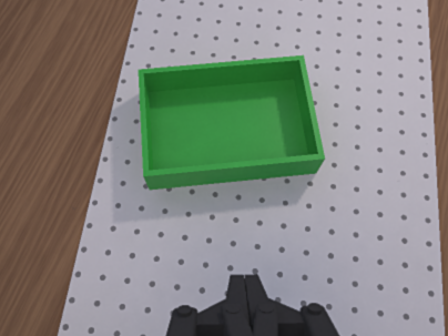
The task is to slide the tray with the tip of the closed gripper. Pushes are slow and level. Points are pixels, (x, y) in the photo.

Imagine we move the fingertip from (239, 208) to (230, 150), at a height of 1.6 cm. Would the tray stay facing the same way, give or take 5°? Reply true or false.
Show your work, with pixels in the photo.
In the photo, it goes mostly up.
The center of mass is at (227, 124).
The push's line passes through the center of mass.
Pushing up, through the center of mass, slides it with almost no turn.
Answer: true
